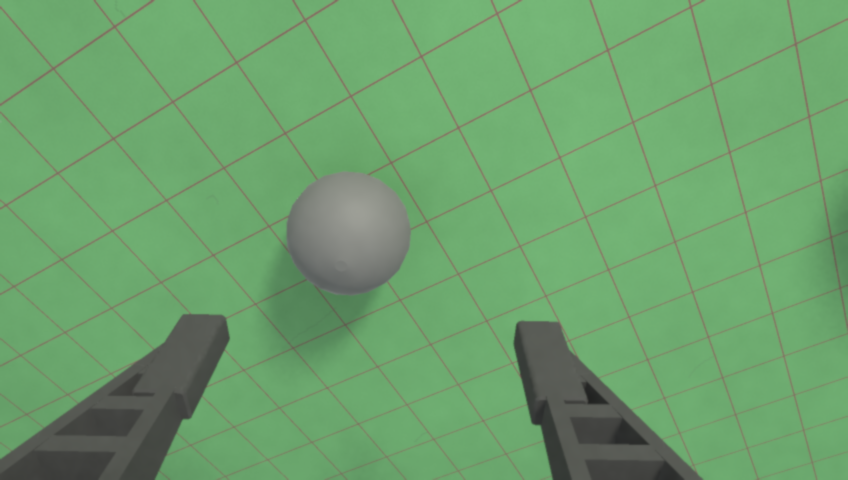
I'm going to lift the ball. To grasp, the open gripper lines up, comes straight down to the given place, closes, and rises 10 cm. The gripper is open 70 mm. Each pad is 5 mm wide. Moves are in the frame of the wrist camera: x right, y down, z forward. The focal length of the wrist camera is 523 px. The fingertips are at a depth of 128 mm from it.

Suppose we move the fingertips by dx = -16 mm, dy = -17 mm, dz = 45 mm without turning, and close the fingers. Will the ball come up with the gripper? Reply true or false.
false

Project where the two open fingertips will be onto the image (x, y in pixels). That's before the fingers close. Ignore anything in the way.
(231, 253) and (442, 258)

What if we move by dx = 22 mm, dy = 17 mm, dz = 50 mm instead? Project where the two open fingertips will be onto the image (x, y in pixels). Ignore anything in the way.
(347, 353) and (552, 357)

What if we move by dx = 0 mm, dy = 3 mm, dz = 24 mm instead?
(259, 323) and (500, 328)

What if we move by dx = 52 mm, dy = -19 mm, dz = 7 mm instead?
(438, 250) and (708, 256)

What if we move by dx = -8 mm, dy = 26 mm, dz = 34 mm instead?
(244, 392) and (470, 396)

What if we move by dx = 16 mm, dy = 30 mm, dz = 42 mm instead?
(325, 399) and (540, 403)

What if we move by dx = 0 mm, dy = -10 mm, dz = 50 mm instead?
(283, 274) and (489, 279)
